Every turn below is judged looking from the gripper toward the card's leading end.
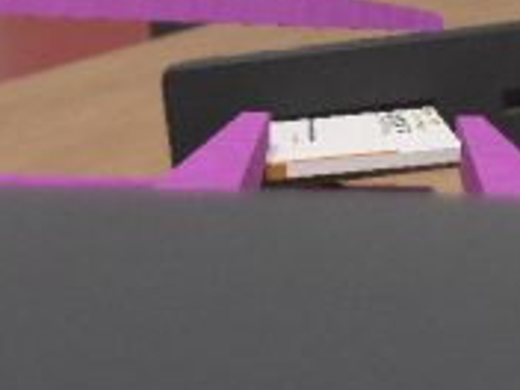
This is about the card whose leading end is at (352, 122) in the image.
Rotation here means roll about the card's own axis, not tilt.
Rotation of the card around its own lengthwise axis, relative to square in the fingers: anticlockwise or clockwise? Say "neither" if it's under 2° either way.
Anticlockwise
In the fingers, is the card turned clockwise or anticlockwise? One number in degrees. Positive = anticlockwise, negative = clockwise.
+6
